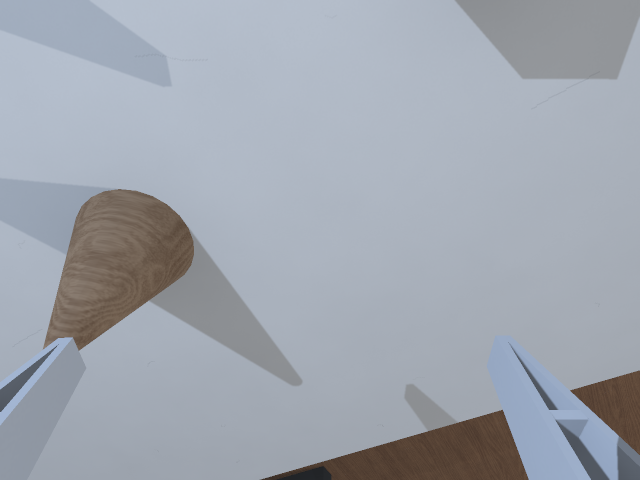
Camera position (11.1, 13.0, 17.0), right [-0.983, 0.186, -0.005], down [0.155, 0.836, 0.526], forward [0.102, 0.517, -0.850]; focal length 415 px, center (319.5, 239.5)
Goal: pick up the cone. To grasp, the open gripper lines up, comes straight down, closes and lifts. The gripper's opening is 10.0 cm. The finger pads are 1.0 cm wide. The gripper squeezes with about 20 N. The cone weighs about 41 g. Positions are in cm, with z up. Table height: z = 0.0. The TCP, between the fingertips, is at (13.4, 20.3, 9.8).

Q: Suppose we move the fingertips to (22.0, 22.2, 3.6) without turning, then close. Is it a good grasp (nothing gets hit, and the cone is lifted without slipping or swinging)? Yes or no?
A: Yes

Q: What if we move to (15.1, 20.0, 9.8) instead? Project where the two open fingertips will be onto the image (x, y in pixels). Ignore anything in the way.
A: (10, 353) and (419, 351)

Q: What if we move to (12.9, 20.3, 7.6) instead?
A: (134, 292) and (482, 290)

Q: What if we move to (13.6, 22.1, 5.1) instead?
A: (163, 290) and (438, 288)

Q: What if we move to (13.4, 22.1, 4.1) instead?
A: (177, 273) and (437, 271)
